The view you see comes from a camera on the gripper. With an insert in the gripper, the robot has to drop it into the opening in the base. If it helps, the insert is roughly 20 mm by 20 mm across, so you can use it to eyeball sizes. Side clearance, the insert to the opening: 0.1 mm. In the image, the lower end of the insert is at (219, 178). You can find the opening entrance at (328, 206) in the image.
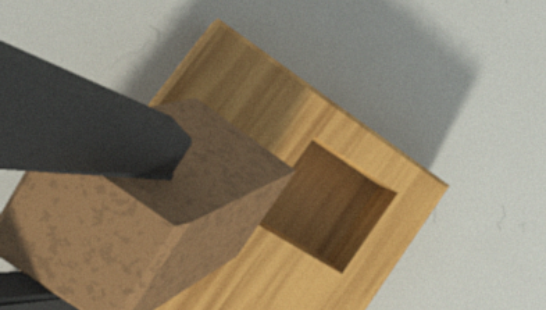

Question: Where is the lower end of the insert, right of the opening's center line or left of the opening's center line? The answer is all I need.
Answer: Left
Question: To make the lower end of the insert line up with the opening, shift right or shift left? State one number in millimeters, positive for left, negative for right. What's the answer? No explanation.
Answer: -20
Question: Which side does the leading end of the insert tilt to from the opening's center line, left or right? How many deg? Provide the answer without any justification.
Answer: 32° right
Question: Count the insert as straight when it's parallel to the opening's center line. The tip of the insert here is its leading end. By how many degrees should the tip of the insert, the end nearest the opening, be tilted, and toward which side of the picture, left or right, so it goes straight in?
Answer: 32° to the left
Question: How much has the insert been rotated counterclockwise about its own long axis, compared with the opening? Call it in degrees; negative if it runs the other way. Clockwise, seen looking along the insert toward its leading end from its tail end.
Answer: 1
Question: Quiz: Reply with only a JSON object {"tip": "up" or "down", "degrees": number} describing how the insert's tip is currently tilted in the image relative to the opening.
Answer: {"tip": "up", "degrees": 5}
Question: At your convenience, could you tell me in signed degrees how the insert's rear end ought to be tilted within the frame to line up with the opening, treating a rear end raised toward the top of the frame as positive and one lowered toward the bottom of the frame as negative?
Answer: +5°
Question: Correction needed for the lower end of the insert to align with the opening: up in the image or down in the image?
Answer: Down
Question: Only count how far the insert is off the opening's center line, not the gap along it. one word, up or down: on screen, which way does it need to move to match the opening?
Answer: down
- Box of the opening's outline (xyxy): [252, 136, 398, 274]
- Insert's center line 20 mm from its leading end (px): (152, 206)
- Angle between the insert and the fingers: 24°
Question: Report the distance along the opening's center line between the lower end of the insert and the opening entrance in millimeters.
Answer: Hard to tell when looking along the axis: probably 0 to 16 mm. A side view would settle it.
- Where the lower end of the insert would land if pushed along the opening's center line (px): (215, 172)
